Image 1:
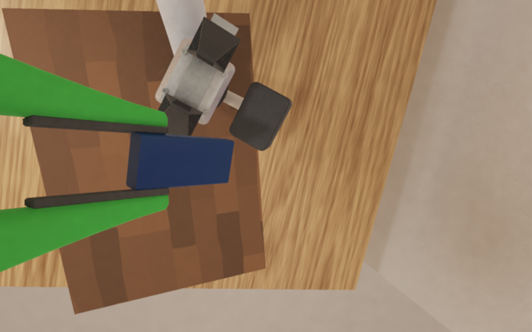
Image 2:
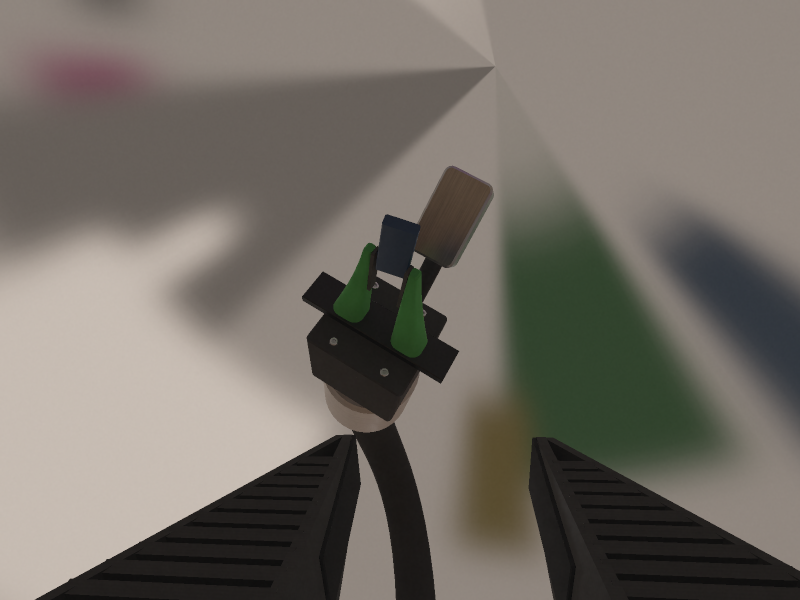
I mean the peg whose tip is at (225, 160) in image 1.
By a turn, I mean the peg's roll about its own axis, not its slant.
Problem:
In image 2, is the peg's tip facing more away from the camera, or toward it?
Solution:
Toward

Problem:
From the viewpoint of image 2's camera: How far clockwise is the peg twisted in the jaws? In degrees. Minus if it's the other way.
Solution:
-13

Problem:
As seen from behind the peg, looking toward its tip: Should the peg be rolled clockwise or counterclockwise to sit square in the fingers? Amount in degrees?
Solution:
Counterclockwise, 13°

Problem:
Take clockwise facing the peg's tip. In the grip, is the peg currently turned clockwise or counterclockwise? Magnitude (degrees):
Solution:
Counterclockwise, 13°

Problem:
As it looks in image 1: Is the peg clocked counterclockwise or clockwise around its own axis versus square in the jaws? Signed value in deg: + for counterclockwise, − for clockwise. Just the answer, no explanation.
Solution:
-13
